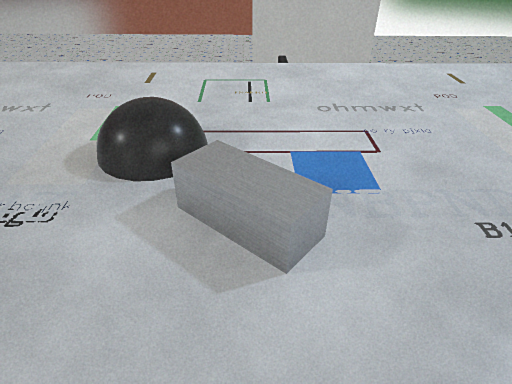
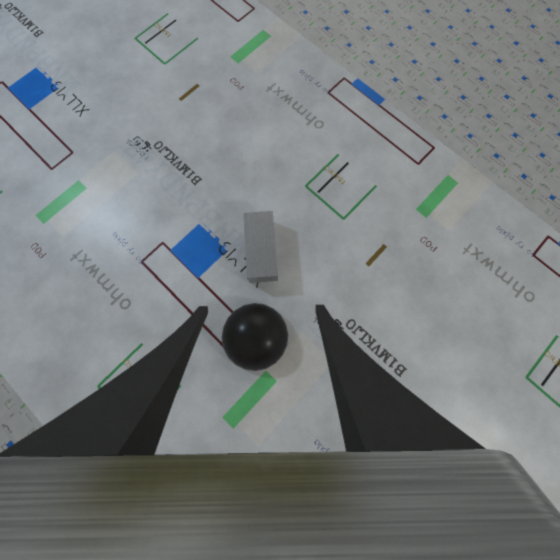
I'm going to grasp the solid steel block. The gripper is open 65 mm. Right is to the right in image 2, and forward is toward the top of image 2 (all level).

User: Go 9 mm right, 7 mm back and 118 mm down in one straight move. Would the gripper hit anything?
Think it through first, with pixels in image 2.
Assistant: Path of the gripper's tip: (261, 308) to (277, 325)
Height above the table: 133 mm to 16 mm
After 100 mm, a finger hits the dome at (242, 326).
Answer: Yes
